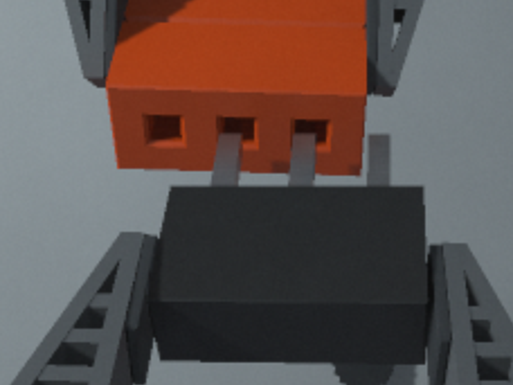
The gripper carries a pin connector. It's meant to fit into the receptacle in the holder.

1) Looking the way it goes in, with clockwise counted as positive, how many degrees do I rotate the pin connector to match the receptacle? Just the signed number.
+4
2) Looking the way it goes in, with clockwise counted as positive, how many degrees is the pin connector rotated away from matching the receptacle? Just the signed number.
-4
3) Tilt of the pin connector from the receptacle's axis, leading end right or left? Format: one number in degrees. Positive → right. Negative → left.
+1
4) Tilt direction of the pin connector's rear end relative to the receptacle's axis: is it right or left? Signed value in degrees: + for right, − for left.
-1
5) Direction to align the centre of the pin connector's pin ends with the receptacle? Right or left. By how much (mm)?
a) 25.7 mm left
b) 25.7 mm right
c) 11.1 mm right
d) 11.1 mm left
d
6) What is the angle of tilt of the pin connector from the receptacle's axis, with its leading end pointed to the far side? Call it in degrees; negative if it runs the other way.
0
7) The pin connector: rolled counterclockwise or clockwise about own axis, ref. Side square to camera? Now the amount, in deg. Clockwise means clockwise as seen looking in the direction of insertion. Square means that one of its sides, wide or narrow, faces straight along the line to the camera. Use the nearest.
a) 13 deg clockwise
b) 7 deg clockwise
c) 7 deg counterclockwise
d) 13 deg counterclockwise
c
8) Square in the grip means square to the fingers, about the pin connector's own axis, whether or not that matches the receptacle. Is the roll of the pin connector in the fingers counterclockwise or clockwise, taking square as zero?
Counterclockwise
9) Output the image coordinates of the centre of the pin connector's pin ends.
(304, 142)
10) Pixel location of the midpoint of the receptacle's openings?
(237, 133)
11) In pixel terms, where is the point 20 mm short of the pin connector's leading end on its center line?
(297, 228)
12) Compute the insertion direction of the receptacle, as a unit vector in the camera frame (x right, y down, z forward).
[0.03, -0.71, 0.71]
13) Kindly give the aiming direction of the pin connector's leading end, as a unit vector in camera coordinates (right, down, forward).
[0.06, -0.70, 0.71]
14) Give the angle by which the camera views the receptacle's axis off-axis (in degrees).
39
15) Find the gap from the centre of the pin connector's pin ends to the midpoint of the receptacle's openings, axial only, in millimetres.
2.6
